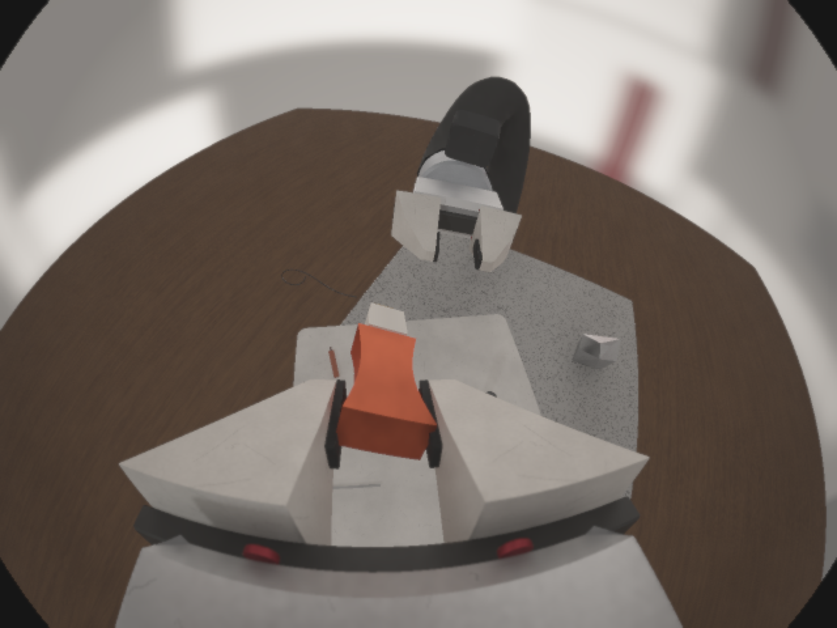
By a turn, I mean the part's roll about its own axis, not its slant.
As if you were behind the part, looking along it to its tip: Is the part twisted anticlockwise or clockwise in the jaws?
clockwise
